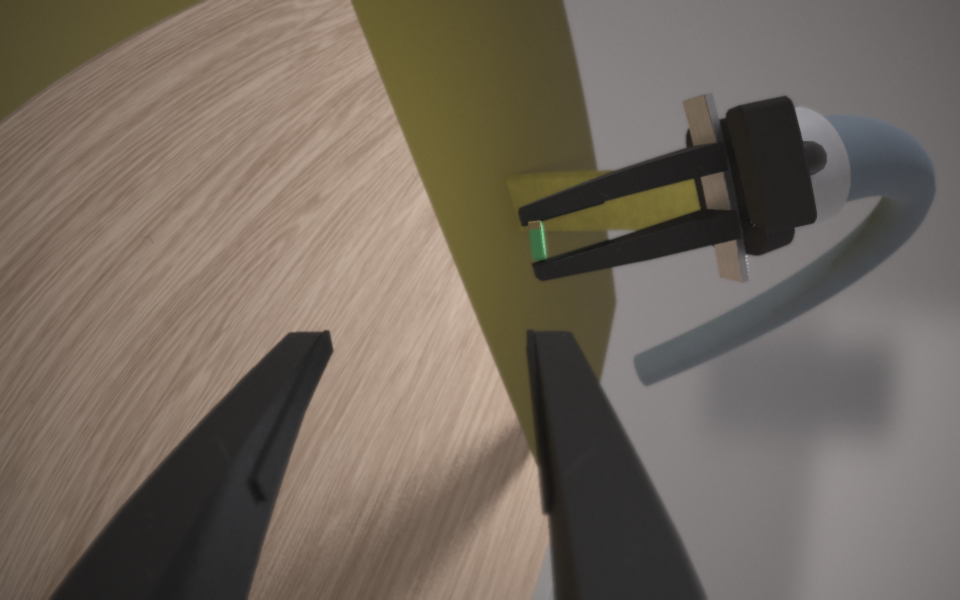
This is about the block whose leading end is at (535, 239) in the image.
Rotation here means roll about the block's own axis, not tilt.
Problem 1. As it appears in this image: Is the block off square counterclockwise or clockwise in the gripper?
Clockwise
